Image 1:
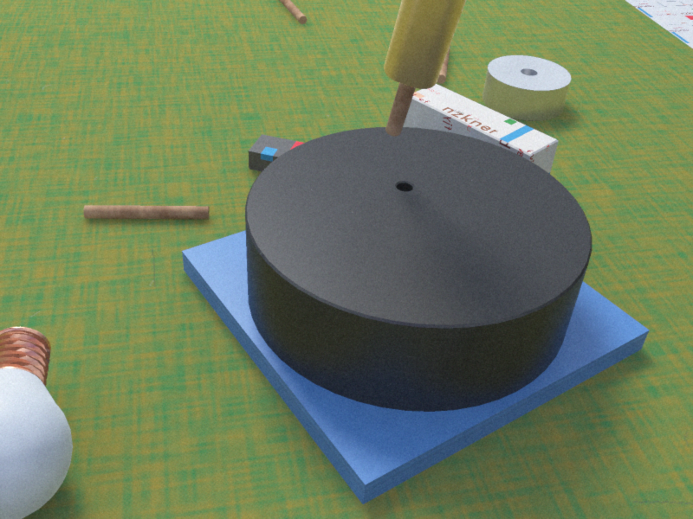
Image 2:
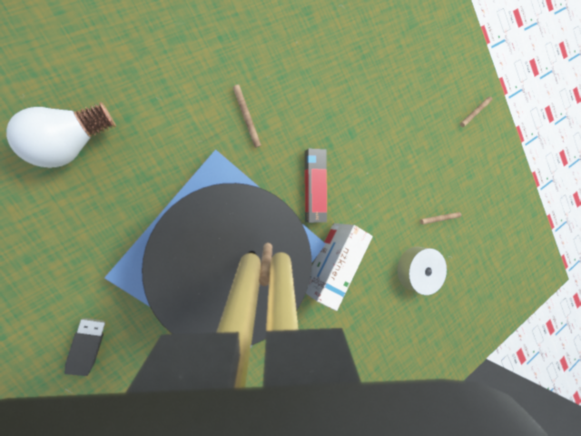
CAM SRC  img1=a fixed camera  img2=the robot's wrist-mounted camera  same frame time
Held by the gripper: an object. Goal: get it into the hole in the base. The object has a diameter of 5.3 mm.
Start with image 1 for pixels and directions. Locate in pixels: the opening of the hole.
(404, 186)
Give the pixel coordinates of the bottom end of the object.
(393, 130)
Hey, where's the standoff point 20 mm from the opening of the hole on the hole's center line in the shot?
(411, 132)
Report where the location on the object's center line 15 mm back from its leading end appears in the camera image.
(403, 97)
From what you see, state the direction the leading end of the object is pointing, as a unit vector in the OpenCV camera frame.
[-0.16, 0.53, 0.83]
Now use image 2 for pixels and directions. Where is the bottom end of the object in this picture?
(267, 247)
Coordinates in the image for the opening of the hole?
(251, 255)
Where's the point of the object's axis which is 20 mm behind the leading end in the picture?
(266, 258)
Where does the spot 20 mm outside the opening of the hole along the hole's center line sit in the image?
(258, 260)
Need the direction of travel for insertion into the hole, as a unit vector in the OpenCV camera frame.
[-0.33, -0.03, 0.94]
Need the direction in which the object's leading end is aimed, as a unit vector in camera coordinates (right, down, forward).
[-0.04, -0.23, 0.97]
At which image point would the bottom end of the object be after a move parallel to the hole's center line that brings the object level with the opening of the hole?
(261, 244)
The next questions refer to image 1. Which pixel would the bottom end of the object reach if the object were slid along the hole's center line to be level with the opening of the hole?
(389, 171)
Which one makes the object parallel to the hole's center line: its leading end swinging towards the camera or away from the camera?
Towards
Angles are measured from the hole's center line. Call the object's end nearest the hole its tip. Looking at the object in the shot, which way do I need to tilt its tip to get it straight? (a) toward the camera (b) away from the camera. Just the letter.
a
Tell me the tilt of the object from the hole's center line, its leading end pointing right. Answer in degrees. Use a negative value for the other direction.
-8
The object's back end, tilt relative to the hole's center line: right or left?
Right
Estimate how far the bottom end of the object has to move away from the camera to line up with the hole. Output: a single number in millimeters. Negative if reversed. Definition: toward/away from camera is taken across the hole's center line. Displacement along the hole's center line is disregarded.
-8.0
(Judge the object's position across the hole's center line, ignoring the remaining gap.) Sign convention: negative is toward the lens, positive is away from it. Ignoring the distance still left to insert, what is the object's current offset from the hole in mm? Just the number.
8.0
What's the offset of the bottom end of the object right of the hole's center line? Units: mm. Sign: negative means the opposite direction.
-5.8
